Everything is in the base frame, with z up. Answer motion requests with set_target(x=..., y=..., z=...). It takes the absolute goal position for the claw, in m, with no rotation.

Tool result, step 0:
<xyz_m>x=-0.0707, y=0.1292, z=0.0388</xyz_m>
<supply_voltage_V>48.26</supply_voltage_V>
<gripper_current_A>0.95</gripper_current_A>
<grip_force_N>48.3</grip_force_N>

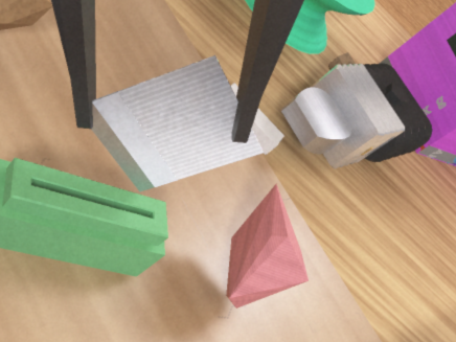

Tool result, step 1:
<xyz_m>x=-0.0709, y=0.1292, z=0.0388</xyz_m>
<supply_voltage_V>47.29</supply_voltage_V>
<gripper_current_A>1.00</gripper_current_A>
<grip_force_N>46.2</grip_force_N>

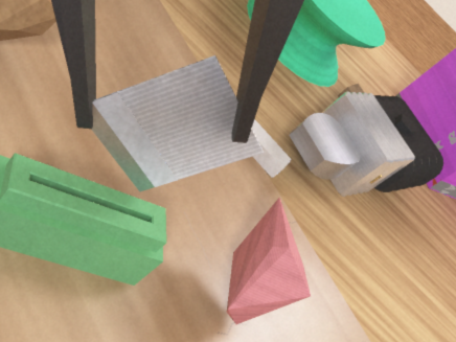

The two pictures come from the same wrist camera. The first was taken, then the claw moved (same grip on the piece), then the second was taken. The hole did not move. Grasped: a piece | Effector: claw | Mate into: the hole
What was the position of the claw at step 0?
x=-0.0707, y=0.1292, z=0.0388
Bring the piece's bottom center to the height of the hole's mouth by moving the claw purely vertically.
set_target(x=-0.0709, y=0.1292, z=0.0311)
